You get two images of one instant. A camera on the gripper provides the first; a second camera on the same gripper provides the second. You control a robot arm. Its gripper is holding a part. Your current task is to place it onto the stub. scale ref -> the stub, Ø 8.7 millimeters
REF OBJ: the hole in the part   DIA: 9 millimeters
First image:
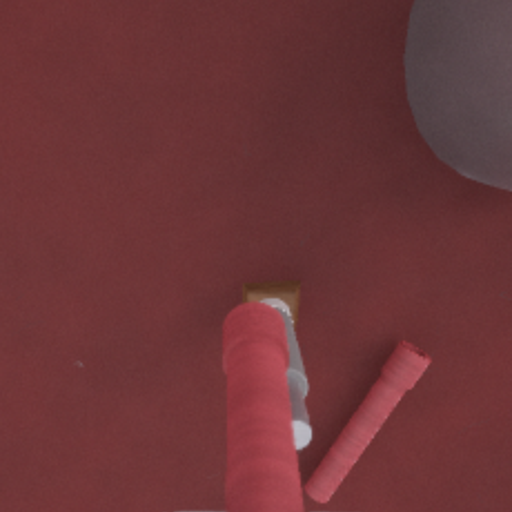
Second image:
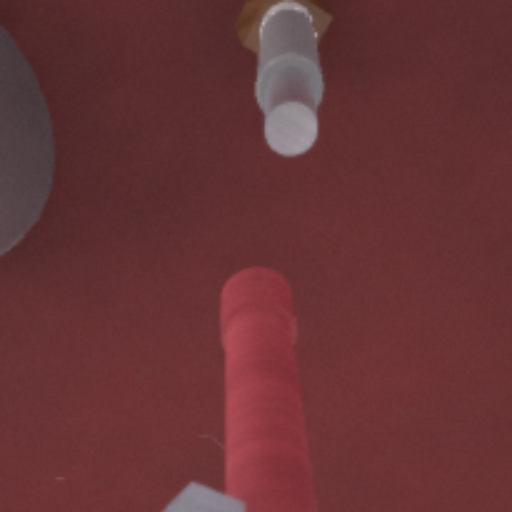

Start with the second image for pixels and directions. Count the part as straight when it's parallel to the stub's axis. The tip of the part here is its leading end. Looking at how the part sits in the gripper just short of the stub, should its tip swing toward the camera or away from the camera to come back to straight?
Its tip should swing 3° toward the camera.
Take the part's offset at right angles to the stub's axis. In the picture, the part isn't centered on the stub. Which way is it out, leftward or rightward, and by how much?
Leftward, 5.6 mm
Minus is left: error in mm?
-5.6 mm
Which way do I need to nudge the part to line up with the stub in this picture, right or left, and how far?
Right, 5.6 mm
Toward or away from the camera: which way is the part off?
Away from the camera
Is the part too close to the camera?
No.
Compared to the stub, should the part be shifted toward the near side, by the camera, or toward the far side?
Toward the near side, 30.8 mm.
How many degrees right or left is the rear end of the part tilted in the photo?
3° right.
